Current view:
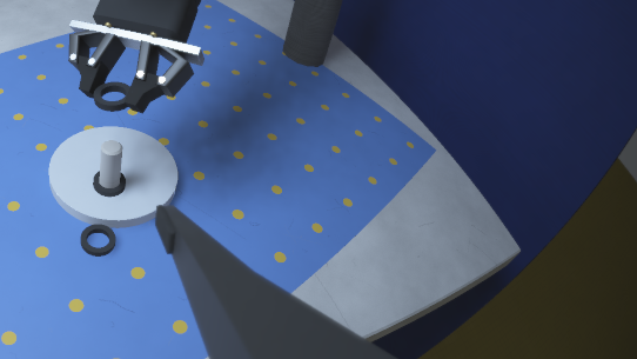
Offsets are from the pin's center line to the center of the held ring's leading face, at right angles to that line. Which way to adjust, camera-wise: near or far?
Far.

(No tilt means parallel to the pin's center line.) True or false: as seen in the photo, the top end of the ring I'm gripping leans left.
True

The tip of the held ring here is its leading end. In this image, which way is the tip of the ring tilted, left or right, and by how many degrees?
Right, 6 degrees

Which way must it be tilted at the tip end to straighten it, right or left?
left
